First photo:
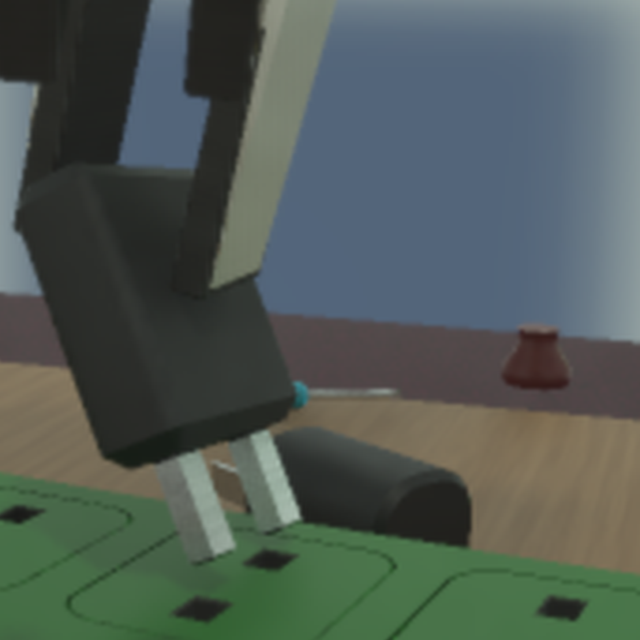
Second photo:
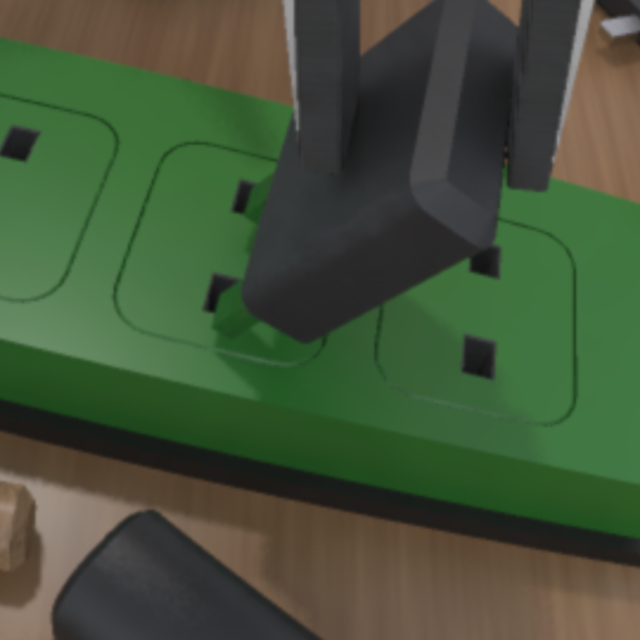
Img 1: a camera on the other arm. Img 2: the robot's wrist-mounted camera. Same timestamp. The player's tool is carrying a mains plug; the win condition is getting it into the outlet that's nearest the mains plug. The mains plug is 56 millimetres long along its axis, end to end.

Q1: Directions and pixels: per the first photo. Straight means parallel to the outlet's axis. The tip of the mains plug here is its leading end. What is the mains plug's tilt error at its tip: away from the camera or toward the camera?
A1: The tip is off by 17.0° toward the camera.
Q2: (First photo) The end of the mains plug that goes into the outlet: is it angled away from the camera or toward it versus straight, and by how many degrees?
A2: Toward the camera, 17.0°
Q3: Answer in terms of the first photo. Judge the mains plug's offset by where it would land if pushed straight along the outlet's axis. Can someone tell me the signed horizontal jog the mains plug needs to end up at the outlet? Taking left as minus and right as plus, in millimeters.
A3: -2 mm
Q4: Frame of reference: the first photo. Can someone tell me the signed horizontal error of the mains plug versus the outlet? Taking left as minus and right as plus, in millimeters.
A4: +2 mm
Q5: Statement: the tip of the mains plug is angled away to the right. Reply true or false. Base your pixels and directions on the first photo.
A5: true
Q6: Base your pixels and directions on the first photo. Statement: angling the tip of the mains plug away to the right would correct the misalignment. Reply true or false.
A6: false
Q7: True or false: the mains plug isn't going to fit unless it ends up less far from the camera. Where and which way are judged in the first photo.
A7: True
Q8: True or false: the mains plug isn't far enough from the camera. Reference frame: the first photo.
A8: False
